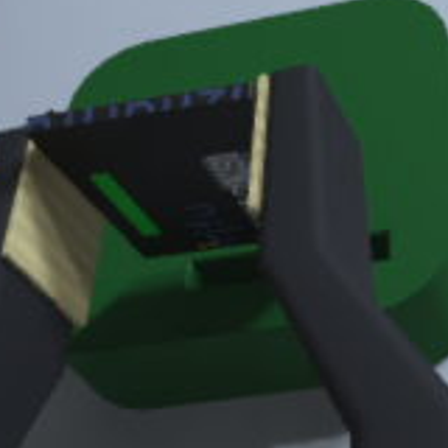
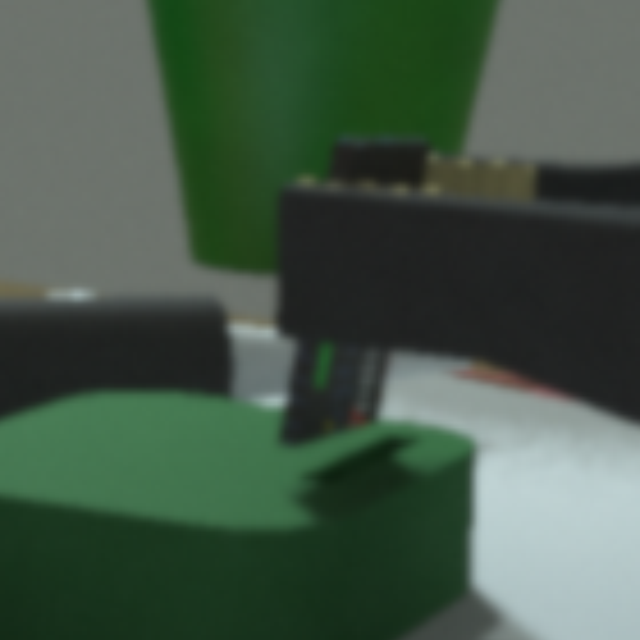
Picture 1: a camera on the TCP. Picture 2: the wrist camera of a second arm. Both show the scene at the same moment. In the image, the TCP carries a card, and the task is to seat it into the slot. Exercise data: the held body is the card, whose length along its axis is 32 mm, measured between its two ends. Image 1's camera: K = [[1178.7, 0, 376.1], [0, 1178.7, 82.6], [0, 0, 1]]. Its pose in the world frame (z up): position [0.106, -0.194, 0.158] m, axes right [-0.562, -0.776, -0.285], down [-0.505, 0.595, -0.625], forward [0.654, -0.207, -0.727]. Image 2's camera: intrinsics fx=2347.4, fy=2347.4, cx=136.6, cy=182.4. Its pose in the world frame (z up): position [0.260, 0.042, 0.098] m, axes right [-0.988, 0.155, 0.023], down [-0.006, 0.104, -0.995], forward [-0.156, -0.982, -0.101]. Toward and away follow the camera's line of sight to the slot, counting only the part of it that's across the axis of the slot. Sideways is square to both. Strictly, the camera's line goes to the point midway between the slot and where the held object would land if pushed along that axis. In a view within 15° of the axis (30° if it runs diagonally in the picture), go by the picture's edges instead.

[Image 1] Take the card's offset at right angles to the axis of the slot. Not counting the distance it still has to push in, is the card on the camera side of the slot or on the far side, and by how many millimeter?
On the far side, 4.3 mm.
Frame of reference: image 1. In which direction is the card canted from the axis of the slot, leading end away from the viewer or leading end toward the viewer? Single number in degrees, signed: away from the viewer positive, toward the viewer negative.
9
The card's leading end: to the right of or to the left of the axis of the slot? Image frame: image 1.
Left
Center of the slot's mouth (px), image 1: [286, 260]
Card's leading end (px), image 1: [238, 239]
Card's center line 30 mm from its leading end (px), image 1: [143, 117]
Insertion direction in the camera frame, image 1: [0.28, 0.62, 0.73]
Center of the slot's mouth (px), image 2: [362, 457]
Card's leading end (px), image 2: [329, 433]
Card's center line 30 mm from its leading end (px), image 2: [381, 159]
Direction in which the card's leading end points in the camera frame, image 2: [-0.18, 0.98, 0.11]
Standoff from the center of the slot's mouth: 3.4 mm
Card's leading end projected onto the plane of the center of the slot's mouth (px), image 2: [328, 464]
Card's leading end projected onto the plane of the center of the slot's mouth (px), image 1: [248, 253]
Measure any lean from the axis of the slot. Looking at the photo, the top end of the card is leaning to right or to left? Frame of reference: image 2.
right
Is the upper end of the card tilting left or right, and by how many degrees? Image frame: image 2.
Right, 9 degrees
